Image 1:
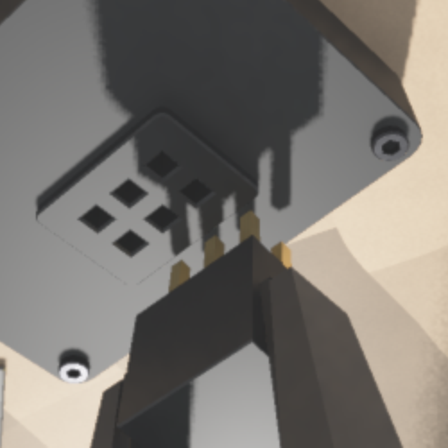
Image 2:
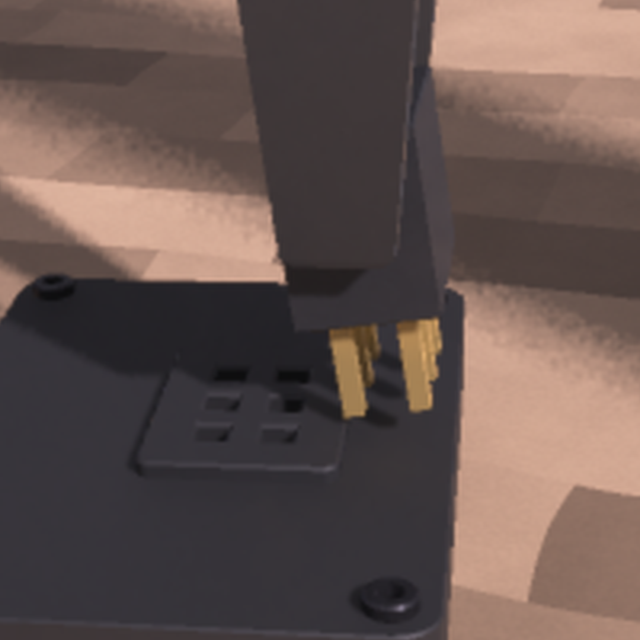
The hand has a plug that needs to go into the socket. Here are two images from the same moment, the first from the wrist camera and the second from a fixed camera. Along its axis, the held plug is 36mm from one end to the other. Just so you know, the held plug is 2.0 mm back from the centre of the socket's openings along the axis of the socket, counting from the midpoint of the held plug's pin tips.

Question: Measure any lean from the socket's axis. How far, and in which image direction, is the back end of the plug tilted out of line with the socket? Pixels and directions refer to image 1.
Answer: 5° to the left
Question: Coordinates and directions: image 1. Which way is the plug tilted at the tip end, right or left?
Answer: Right
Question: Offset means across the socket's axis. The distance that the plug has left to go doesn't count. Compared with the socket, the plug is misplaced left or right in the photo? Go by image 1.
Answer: Right
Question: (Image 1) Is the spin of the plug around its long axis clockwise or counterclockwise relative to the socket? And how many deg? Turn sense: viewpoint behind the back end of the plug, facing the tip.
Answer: clockwise, 2 degrees
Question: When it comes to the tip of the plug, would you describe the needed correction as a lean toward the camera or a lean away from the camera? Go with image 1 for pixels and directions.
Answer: Toward
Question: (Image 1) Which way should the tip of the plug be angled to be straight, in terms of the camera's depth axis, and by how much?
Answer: Toward the camera, 7°
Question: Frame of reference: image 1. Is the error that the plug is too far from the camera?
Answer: Yes
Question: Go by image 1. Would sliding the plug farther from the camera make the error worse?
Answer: Yes
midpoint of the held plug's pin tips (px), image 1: [230, 258]
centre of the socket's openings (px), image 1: [146, 206]
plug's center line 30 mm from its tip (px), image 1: [225, 391]
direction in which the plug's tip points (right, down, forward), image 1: [0.10, -0.38, 0.92]
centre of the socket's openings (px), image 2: [252, 402]
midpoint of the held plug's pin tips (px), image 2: [394, 380]
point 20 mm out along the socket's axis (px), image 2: [246, 252]
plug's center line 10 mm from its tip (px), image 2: [382, 306]
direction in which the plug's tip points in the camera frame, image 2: [0.18, 0.89, 0.42]
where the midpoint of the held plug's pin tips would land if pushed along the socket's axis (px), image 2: [394, 394]
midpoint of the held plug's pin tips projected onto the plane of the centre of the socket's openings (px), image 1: [229, 249]
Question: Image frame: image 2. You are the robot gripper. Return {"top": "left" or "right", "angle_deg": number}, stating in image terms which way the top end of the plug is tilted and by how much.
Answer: {"top": "left", "angle_deg": 8}
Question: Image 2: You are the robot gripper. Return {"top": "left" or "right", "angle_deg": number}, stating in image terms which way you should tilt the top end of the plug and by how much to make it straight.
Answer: {"top": "right", "angle_deg": 8}
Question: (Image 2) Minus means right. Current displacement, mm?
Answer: -18 mm
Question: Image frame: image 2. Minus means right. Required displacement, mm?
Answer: 18 mm
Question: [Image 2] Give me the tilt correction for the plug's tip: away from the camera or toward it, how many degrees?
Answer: Away from the camera, 2°
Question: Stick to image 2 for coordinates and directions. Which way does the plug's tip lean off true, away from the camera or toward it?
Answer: Toward
